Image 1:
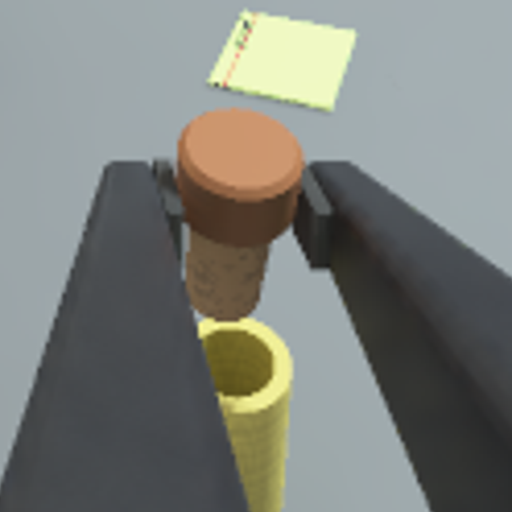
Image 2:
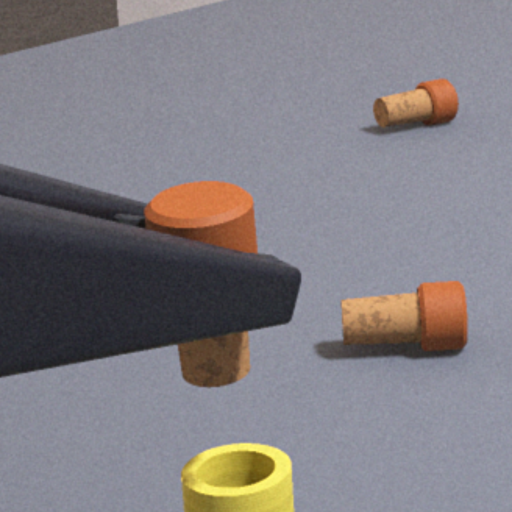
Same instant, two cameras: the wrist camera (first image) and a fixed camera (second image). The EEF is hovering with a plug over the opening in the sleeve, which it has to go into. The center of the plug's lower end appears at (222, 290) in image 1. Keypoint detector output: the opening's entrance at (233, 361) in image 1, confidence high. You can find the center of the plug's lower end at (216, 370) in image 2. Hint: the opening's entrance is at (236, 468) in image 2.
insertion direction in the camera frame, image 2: [0.03, 0.96, 0.27]

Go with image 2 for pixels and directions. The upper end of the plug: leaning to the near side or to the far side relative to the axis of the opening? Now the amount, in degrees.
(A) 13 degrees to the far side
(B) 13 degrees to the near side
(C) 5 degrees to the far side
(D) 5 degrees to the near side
D

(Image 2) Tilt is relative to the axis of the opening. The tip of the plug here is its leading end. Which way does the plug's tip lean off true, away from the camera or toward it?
Away
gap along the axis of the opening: 16.0 mm
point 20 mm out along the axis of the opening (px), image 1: (236, 264)
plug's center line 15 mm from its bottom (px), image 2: (206, 280)
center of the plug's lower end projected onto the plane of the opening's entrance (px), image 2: (223, 466)
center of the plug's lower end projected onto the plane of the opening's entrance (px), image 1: (220, 367)
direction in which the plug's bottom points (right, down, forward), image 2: [0.04, 0.93, 0.35]

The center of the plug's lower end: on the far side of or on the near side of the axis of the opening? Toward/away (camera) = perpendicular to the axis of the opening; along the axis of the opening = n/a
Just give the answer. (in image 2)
far side

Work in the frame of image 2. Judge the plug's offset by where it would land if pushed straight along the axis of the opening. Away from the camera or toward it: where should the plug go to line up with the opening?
Toward it

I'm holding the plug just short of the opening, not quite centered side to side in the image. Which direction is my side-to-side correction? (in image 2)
Rightward.

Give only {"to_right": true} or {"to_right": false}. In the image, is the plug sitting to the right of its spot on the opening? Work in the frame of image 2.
{"to_right": false}
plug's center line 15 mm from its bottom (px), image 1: (231, 217)

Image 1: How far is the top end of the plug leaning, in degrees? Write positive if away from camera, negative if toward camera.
-4°

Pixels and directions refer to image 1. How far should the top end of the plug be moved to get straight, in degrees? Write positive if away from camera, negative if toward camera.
+4°

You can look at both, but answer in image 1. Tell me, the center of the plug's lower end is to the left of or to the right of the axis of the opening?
left

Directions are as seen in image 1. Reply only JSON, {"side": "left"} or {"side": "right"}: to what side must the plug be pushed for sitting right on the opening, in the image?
{"side": "right"}
